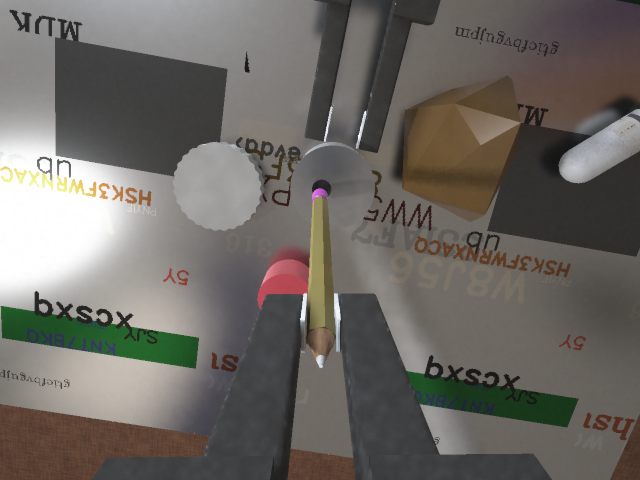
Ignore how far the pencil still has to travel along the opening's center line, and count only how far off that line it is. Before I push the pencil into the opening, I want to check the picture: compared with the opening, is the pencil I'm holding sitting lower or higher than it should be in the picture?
lower
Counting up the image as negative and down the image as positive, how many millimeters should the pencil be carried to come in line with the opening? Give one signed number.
-2.6 mm
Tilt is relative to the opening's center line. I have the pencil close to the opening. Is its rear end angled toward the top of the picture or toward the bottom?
Bottom
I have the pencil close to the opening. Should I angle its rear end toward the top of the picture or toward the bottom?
Top
